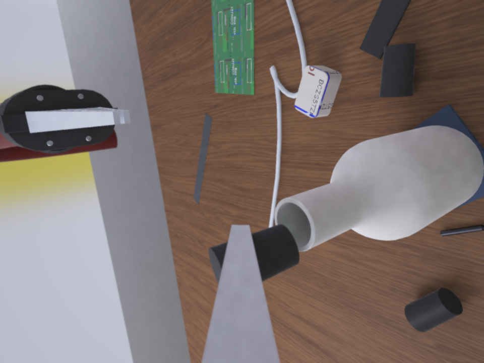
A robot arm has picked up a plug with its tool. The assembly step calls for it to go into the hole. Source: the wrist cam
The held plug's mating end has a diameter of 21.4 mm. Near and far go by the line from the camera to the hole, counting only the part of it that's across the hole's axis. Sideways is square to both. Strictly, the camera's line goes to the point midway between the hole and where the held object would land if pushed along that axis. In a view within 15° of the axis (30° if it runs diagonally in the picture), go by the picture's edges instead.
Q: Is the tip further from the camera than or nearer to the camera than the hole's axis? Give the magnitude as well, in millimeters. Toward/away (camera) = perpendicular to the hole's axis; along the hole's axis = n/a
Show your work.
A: Tip at (287, 244), hole at (293, 225)
Gap along the axis ≈ 4.0 mm
Pushed straight in, it lands at (293, 241)
Its miss has a component of 6.6 px further from the camera
Scale that way ≈ 1.38 px/mm
Offset = 6.6 / 1.38 = 4.8 mm
=> Further, 4.8 mm
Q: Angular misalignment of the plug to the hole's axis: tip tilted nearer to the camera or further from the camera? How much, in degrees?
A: Nearer, 16 deg
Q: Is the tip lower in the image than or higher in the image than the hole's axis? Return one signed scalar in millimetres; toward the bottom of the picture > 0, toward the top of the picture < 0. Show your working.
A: Tip at (287, 244), hole at (293, 225)
Gap along the axis ≈ 4.0 mm
Pushed straight in, it lands at (293, 241)
Its miss has a component of 15.5 px toward the bottom of the picture
Scale that way ≈ 2.17 px/mm
Offset = 15.5 / 2.17 = 7.1 mm
=> 7.1
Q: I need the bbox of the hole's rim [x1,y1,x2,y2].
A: [276, 202, 311, 247]
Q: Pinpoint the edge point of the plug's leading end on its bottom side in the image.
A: (295, 265)
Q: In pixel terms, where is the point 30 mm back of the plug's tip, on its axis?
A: (228, 268)
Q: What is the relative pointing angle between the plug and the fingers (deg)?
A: 66 deg
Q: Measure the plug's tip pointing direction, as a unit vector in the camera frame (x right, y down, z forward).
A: [0.90, -0.29, 0.32]
